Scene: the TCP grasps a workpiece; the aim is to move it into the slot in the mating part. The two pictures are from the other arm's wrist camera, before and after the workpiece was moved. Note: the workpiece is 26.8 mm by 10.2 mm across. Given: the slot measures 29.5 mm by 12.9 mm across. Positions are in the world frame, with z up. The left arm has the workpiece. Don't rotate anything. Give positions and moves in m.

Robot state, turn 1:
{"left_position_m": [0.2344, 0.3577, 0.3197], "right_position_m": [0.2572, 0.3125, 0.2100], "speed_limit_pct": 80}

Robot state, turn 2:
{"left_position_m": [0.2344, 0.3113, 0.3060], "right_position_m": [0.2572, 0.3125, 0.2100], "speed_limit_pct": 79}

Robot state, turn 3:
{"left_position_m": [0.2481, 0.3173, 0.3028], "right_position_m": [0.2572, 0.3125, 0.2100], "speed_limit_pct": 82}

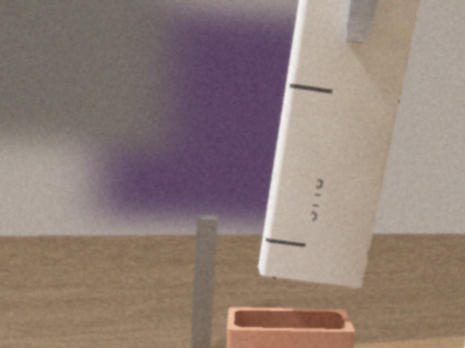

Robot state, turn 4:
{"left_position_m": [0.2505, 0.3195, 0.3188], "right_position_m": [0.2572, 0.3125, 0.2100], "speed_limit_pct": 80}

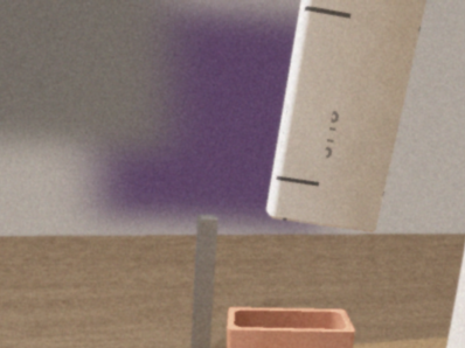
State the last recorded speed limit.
80%
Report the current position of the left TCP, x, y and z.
[0.2505, 0.3195, 0.3188]
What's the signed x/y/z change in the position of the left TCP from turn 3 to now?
[0.0024, 0.0022, 0.0160]
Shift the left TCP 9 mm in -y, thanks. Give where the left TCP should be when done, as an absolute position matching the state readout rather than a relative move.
[0.2505, 0.3105, 0.3188]
